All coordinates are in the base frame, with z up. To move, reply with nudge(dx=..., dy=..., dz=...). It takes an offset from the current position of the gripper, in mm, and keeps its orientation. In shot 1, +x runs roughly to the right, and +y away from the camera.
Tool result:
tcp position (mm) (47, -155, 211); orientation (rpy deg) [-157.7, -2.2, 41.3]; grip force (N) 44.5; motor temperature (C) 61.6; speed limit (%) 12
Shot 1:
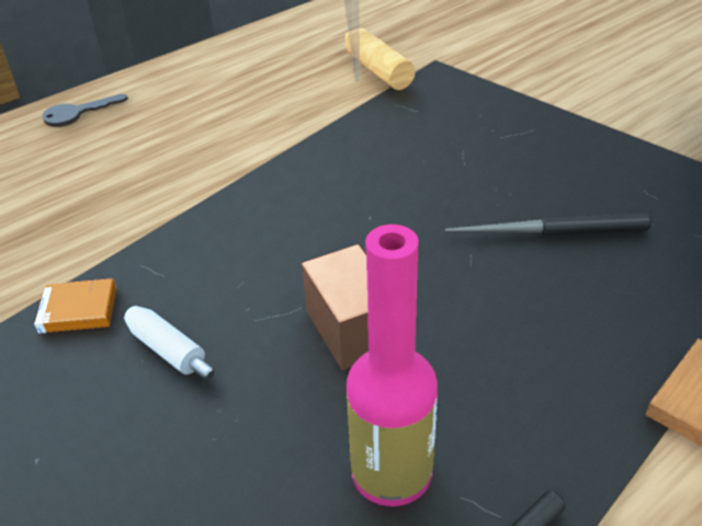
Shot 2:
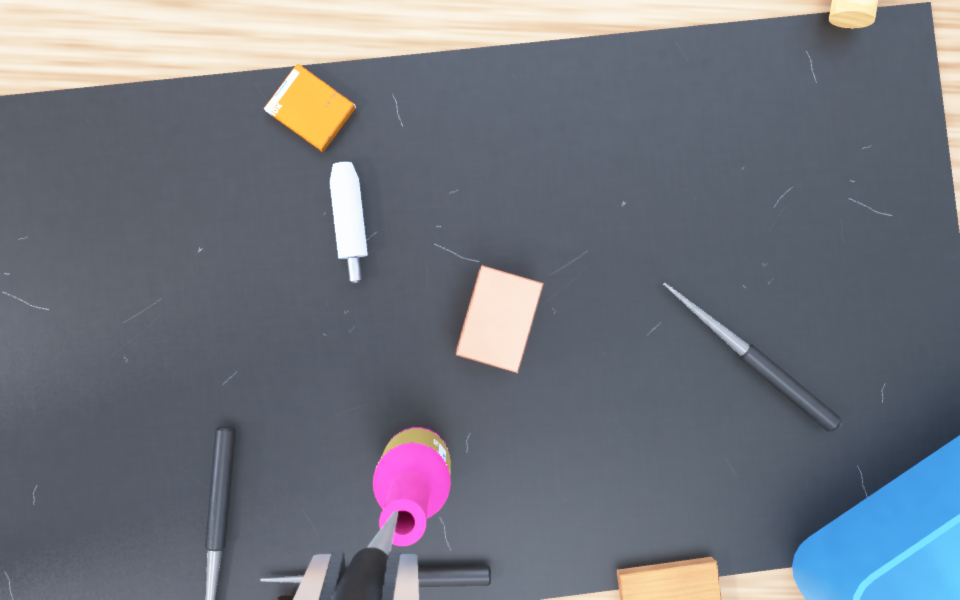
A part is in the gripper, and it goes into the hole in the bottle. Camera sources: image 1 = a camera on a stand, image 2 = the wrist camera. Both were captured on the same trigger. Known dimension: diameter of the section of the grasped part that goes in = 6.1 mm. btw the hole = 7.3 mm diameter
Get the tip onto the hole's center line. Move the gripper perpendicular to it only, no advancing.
nudge(dx=8, dy=-10, dz=0)
